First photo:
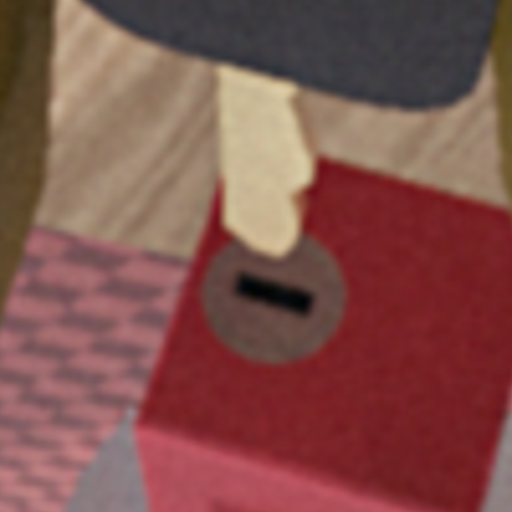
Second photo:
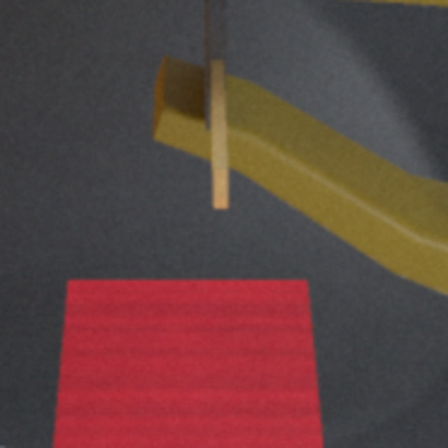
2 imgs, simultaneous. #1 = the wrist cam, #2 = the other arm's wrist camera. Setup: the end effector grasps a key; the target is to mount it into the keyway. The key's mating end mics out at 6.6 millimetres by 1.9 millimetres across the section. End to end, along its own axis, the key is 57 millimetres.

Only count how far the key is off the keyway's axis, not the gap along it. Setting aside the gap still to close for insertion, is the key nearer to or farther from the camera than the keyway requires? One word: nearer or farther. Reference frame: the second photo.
farther
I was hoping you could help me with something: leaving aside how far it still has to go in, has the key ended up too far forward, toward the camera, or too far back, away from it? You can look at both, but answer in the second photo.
back
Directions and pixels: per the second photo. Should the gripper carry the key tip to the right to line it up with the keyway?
No
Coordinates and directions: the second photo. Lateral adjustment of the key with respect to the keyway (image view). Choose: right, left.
Left
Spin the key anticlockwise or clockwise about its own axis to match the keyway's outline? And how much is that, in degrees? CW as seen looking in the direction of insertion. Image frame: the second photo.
0°
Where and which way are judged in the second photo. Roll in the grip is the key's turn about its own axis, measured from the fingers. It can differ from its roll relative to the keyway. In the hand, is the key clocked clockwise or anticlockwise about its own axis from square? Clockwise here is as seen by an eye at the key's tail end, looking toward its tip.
Clockwise
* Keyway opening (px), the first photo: (273, 294)
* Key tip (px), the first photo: (272, 240)
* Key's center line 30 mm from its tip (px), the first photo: (271, 58)
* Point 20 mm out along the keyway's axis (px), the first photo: (274, 203)
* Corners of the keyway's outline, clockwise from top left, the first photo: (239, 270), (316, 293), (308, 318), (231, 295)
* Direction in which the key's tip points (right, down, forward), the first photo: [0.02, 0.51, 0.86]
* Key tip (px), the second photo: (220, 202)
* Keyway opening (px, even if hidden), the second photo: (187, 321)
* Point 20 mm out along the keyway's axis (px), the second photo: (187, 217)
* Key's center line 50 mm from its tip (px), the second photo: (214, 8)
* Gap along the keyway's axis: 24.7 mm
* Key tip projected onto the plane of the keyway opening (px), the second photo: (224, 329)
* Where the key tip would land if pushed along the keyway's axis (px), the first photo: (271, 349)
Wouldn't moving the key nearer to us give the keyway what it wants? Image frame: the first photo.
No
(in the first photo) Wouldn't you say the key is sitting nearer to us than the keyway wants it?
Yes
